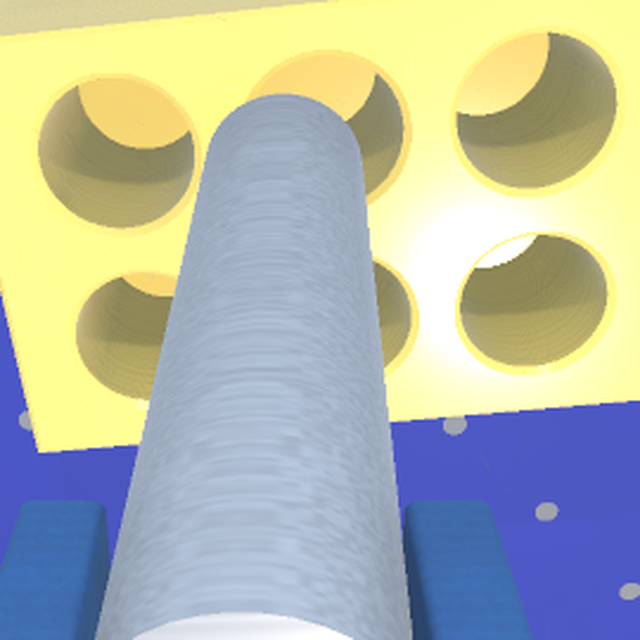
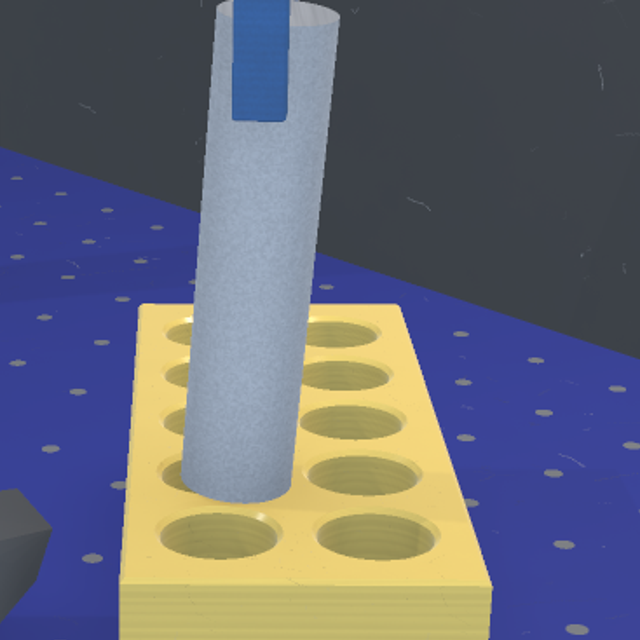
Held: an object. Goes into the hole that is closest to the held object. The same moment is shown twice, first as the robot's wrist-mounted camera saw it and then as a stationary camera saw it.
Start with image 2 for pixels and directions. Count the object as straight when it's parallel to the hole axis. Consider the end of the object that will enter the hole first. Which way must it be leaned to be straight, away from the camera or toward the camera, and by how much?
Toward the camera, 3°
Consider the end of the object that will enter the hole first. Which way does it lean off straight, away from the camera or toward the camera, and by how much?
Away from the camera, 3°
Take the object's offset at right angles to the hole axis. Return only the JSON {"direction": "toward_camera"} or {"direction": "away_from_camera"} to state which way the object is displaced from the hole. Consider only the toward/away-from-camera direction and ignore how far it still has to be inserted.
{"direction": "toward_camera"}
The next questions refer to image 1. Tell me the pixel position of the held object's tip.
(283, 169)
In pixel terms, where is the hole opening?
(324, 136)
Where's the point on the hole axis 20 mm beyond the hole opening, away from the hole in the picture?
(331, 170)
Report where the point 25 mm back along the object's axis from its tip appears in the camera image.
(280, 224)
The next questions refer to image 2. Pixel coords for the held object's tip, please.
(235, 478)
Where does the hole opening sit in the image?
(216, 471)
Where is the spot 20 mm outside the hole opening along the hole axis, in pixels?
(217, 405)
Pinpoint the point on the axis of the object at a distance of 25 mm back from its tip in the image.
(243, 396)
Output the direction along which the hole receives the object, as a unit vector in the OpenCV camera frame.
[0.00, 0.92, 0.38]
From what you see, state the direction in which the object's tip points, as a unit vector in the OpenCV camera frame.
[-0.06, 0.90, 0.43]
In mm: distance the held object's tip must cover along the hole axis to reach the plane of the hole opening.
1 mm
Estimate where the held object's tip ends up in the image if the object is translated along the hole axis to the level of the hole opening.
(235, 483)
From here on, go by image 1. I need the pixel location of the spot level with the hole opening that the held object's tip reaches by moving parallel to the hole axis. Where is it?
(283, 167)
